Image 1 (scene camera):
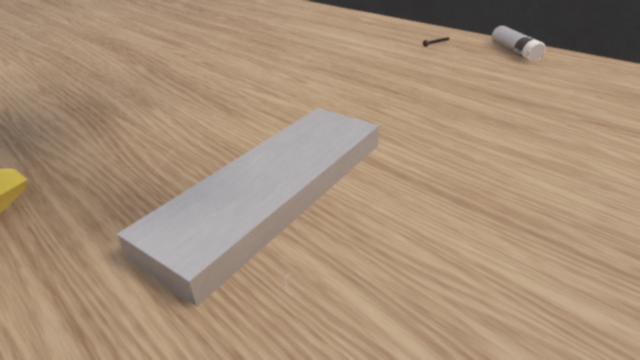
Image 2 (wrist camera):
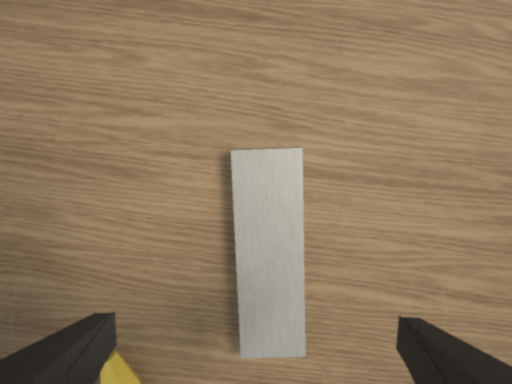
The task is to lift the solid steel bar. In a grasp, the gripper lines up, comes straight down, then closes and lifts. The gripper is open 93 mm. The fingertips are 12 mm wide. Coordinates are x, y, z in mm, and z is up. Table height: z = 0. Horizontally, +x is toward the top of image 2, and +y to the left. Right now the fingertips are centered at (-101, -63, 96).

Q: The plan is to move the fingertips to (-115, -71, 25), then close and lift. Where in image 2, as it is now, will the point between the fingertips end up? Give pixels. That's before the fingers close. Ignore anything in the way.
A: (273, 281)

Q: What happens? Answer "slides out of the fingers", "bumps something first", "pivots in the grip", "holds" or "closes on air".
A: closes on air

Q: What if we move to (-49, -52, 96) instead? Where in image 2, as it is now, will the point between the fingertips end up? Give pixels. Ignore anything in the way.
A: (218, 173)

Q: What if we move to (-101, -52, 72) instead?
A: (227, 298)

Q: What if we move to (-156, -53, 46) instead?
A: (236, 378)

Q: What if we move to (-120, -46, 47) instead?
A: (219, 311)

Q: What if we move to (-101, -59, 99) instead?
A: (243, 335)

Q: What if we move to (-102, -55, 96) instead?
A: (230, 332)

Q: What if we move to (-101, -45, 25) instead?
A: (222, 255)
